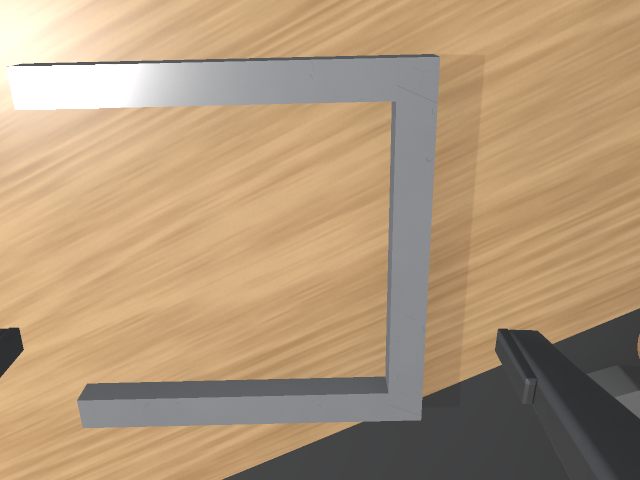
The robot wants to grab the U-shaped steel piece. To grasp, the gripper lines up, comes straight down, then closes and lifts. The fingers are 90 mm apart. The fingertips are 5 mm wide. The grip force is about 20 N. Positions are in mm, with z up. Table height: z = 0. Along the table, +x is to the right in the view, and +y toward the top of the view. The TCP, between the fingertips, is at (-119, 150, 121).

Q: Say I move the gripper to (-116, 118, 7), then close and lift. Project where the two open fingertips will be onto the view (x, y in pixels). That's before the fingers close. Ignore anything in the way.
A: (179, 256) and (409, 257)

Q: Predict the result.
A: A finger hits the U-shaped steel piece on the way in.

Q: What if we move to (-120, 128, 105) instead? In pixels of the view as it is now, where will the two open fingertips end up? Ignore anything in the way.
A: (64, 385) and (456, 386)

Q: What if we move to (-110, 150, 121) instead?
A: (70, 337) and (542, 338)
